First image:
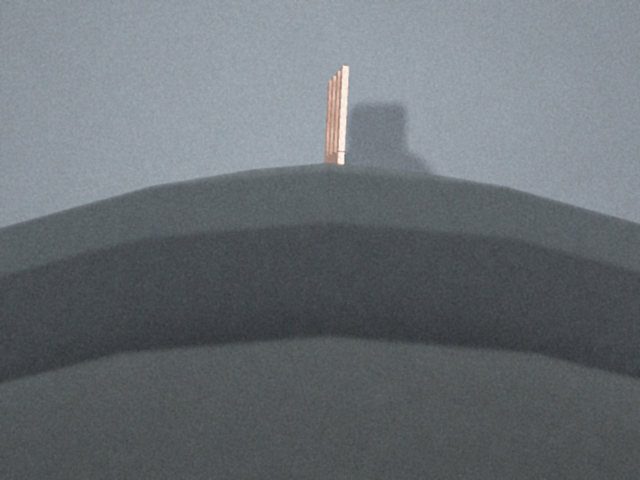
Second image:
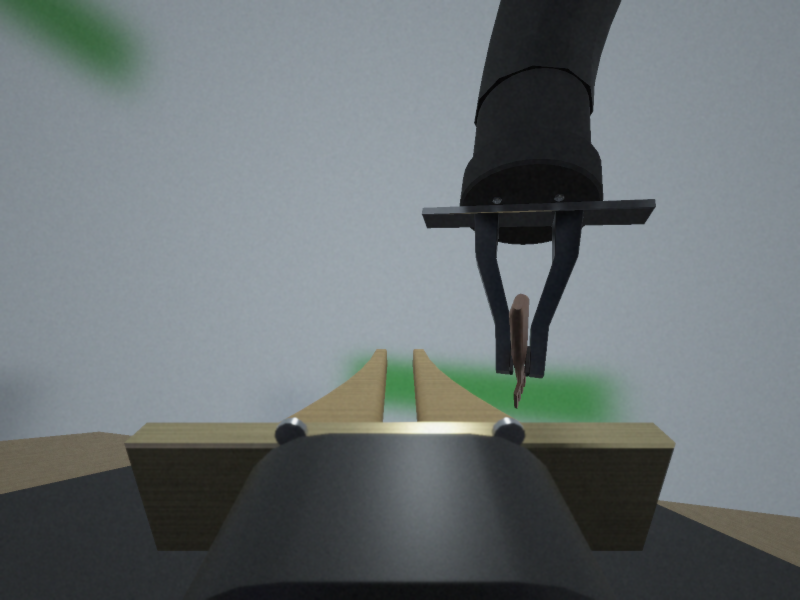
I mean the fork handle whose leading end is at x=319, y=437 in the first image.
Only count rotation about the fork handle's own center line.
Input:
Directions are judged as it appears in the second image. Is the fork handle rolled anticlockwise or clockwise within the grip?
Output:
Clockwise
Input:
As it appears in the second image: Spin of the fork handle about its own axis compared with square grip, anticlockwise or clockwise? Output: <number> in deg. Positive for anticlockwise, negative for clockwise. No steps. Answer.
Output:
-15
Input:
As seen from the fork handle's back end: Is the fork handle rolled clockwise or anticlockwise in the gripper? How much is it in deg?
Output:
Anticlockwise, 15 deg
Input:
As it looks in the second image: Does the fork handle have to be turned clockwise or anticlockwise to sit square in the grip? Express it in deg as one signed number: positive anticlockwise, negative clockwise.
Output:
15
